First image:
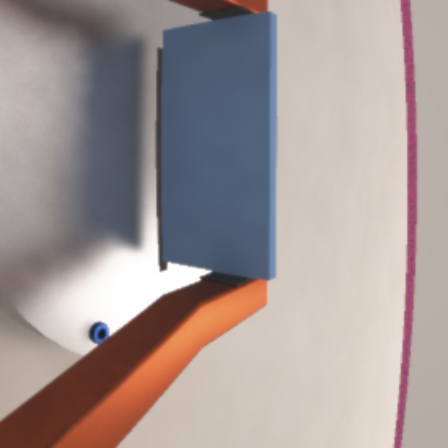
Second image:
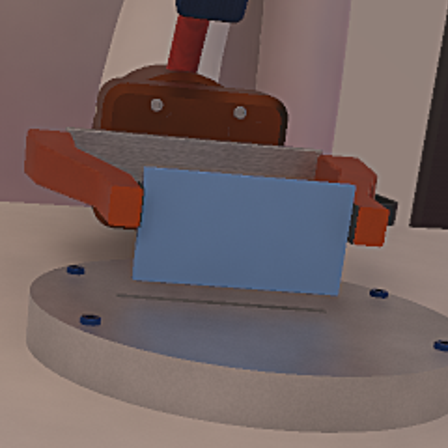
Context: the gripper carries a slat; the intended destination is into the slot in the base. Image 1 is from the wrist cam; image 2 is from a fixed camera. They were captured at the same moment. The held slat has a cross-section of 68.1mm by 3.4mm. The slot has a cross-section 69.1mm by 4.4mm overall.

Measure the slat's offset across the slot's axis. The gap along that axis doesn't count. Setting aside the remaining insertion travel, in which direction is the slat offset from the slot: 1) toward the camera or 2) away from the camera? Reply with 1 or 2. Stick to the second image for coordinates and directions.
2
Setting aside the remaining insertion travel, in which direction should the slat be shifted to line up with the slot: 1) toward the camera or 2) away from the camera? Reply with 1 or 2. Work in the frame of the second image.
1
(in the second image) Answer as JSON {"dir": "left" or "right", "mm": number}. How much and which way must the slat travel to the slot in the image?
{"dir": "left", "mm": 3.6}
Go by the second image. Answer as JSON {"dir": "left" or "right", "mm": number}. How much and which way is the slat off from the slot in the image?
{"dir": "right", "mm": 3.6}
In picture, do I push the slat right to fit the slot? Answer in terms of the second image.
No
